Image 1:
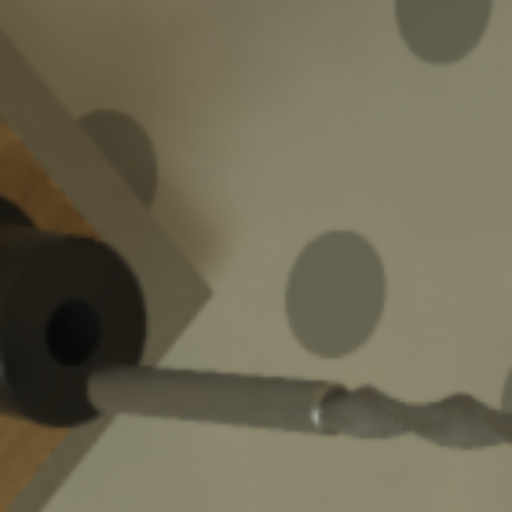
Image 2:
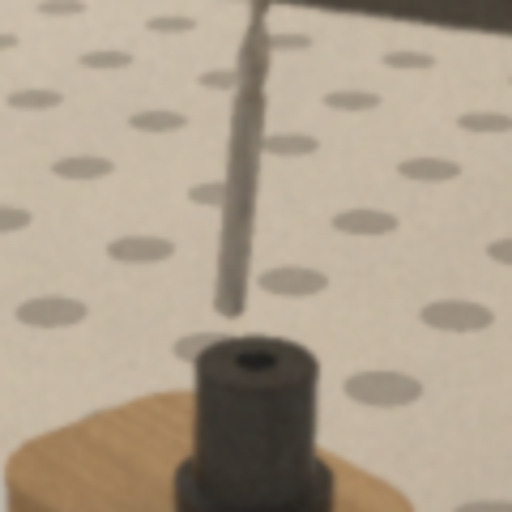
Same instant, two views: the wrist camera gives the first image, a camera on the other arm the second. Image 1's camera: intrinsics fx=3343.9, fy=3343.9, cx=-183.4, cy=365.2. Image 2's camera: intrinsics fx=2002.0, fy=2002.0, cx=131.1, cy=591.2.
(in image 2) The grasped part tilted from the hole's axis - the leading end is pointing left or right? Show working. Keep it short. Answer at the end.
Leading end at (229, 311)
20 mm back along its center line: (248, 110)
If it were straight, that would be at (231, 108)
The difference has a component of 17.4 px right
At about 11.07 px/mm, that's 17.4 / 11.07 = 1.6 mm
Its tail end leans asin(1.6 / 20) = 5° that way, so its leading end points left
Answer: Left
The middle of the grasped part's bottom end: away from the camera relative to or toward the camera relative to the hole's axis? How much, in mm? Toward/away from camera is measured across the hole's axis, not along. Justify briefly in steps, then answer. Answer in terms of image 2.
Image 2: leading end at (229, 311), hole at (256, 360)
Image 1: leading end at (104, 387), hole at (73, 333)
Let g be the gap along the axis, d the offset away from image 2's camera, and s the offset to the right in image 2
s ≈ -2.7 mm
In image 2 it looks 4.6 mm out along the axis: 0.9 g + 0.44 d = 4.6
In image 1 it looks 2.6 mm out along the axis: 0.59 g - 0.77 d - 0.23 s = 2.6
Solving: g = 4.6 mm, d = 1.0 mm
Answer: Away, 1.0 mm
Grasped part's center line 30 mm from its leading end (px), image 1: (436, 418)
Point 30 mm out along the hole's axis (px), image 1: (389, 399)
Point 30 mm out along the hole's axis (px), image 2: (262, 54)
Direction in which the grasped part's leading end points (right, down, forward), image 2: [-0.06, 0.83, 0.55]
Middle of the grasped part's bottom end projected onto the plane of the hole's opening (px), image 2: (228, 355)
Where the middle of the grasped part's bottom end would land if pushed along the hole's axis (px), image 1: (60, 377)
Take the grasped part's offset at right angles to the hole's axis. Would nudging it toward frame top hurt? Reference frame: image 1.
No
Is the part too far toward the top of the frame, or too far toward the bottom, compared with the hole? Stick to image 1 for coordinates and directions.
Too far toward the bottom
